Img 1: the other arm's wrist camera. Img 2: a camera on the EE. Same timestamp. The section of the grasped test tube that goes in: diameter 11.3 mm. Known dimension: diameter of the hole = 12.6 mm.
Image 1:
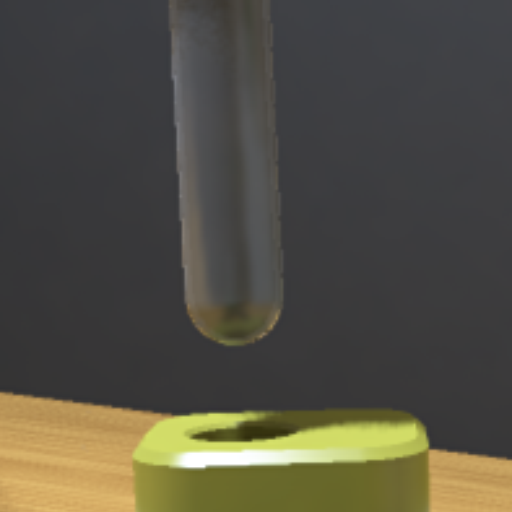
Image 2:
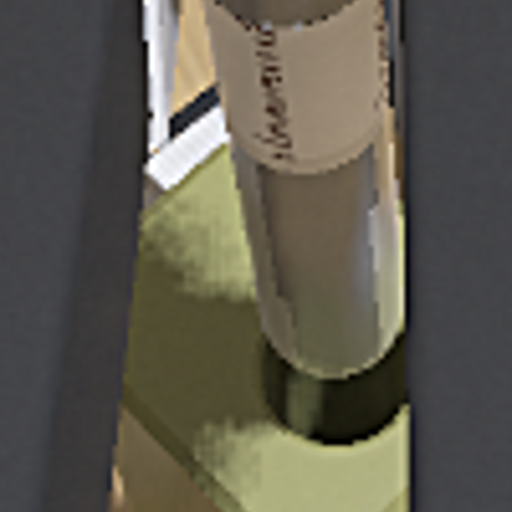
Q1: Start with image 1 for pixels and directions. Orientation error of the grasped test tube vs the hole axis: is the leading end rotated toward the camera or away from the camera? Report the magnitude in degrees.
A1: 0 deg
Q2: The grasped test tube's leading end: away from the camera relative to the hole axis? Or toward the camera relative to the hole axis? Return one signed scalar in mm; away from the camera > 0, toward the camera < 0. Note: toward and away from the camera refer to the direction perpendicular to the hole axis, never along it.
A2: -0.1
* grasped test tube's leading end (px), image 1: (236, 343)
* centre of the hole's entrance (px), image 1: (242, 431)
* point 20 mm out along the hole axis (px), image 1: (234, 260)
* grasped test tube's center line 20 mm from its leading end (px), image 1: (228, 170)
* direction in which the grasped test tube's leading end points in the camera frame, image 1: [0.04, 0.99, 0.15]
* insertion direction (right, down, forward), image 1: [0.04, 0.99, 0.16]
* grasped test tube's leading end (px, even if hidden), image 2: (334, 325)
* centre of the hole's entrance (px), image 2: (336, 367)
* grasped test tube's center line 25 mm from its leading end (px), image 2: (320, 213)
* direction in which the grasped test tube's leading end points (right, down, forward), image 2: [0.05, 0.53, 0.85]
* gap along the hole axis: 10.3 mm
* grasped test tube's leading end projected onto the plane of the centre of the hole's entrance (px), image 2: (339, 367)
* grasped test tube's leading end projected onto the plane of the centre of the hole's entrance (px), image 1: (240, 431)
